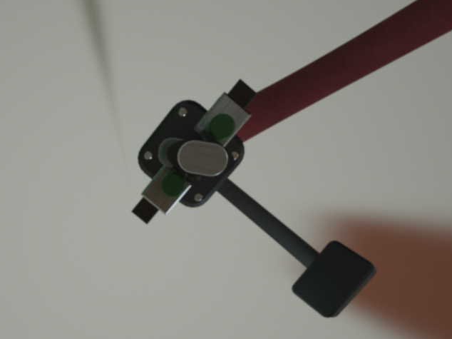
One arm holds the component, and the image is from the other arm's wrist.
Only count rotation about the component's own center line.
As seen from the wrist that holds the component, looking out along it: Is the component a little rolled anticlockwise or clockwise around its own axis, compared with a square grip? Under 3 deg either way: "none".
clockwise

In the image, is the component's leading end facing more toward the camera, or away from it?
toward
